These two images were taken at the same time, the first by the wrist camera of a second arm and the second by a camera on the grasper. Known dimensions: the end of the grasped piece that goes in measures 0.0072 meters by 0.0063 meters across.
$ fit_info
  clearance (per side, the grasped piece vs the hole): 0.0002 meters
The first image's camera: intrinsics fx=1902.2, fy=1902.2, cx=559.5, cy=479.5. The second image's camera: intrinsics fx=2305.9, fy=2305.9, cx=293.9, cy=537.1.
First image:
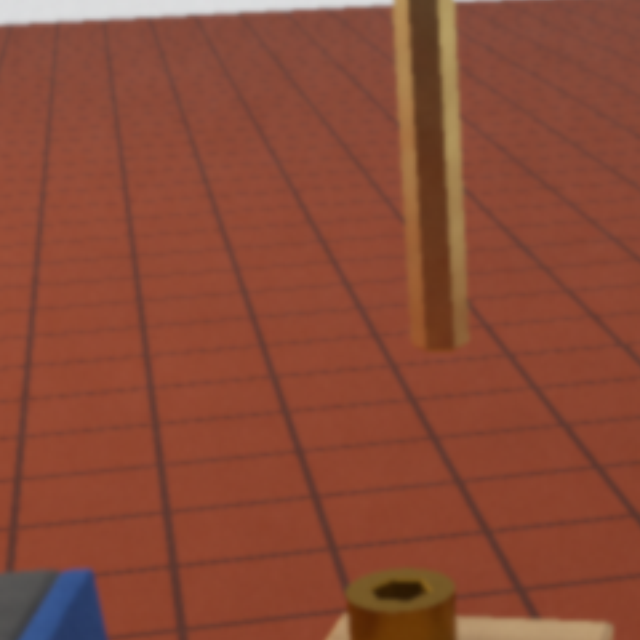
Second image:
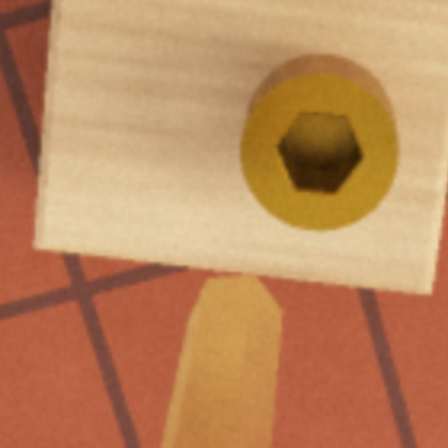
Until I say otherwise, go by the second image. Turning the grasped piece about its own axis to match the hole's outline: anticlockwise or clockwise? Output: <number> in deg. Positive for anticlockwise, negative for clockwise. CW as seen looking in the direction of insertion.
-12

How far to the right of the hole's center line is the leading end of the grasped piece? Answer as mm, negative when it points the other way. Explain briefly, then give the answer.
Leading end at [235, 314], hole at [319, 153]
Gap along the axis ≈ 30.8 mm
Pushed straight in, it lands at [251, 215]
Its miss has a component of 68.6 px to the left
Scale that way ≈ 11.3 px/mm
Offset = 68.6 / 11.3 = 6.1 mm
=> -6.1

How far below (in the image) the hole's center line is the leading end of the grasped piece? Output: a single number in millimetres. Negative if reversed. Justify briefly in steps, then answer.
Leading end at [235, 314], hole at [319, 153]
Gap along the axis ≈ 30.8 mm
Pushed straight in, it lands at [251, 215]
Its miss has a component of 62.1 px toward the bottom of the picture
Scale that way ≈ 11.13 px/mm
Offset = 62.1 / 11.13 = 5.6 mm
=> 5.6
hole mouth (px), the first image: [400, 589]
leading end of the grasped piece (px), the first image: [440, 346]
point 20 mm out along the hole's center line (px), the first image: [391, 441]
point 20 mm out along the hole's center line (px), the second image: [316, 208]
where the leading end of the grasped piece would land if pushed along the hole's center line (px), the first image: [451, 572]

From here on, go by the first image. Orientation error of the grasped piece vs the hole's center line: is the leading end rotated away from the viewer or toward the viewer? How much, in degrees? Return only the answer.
0°

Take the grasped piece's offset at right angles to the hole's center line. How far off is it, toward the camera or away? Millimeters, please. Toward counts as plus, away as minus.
-4.8 mm

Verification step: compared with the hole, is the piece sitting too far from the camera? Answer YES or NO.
YES
